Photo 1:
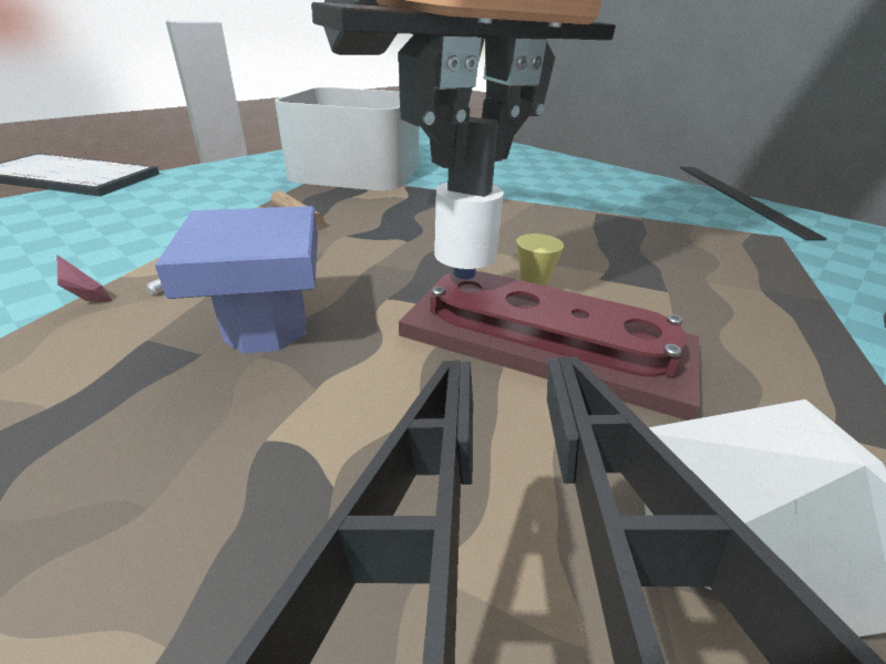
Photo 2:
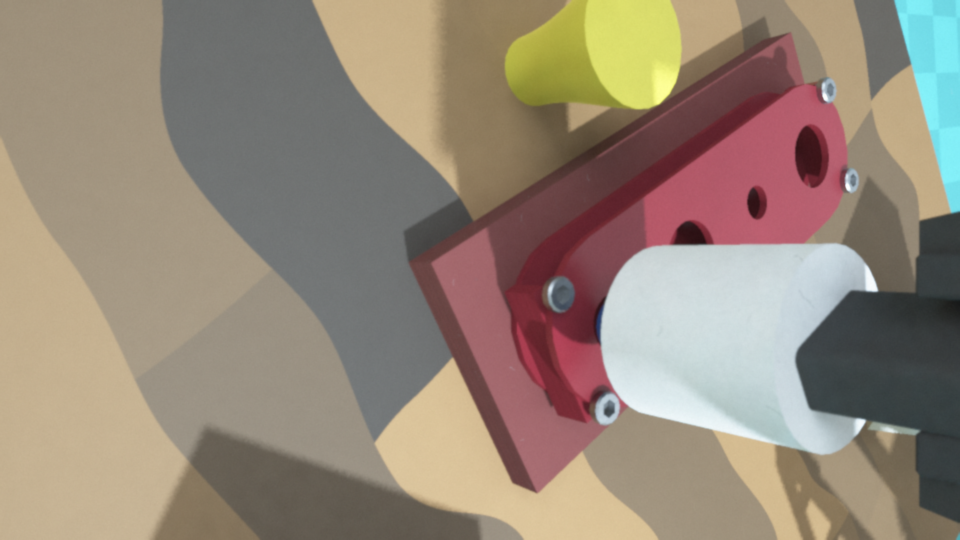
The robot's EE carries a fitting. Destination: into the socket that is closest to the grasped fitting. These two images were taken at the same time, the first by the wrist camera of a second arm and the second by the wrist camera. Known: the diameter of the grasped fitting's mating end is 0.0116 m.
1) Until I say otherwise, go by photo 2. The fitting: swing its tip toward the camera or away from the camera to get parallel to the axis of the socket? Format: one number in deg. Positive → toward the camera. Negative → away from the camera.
0
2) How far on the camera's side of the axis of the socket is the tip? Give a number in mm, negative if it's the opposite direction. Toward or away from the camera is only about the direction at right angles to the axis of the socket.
4.7
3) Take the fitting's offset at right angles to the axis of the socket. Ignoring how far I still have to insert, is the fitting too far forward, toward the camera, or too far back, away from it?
It's too far forward.
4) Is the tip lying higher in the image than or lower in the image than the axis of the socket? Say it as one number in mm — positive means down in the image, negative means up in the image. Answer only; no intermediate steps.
0.5
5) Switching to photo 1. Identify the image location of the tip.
(464, 274)
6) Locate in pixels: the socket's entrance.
(469, 286)
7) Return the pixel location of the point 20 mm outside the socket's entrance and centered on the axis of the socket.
(472, 250)
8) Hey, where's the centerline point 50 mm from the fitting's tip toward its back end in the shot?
(470, 173)
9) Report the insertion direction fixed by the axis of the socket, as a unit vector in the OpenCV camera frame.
[-0.03, 0.82, 0.57]
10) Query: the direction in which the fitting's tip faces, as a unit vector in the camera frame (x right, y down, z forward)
[-0.03, 0.82, 0.57]
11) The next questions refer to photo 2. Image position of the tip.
(616, 325)
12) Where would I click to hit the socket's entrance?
(615, 322)
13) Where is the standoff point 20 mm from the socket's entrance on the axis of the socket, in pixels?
(697, 331)
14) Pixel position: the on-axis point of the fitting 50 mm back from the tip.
(887, 354)
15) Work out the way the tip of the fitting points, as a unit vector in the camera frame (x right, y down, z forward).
[-0.59, -0.02, 0.81]
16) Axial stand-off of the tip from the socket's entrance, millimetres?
5.0 mm
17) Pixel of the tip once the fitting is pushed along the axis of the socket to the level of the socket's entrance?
(598, 323)
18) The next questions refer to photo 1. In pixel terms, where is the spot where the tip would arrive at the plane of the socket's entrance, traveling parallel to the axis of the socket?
(463, 282)
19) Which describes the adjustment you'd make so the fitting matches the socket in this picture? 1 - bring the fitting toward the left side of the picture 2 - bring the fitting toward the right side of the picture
2
